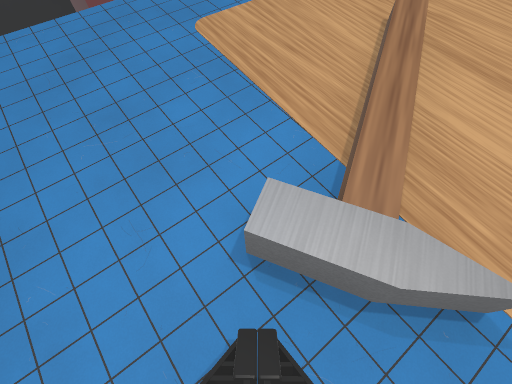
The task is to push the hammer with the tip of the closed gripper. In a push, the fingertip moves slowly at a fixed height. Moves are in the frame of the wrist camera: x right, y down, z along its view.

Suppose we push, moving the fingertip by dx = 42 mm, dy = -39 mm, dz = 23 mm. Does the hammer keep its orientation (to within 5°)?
Yes.
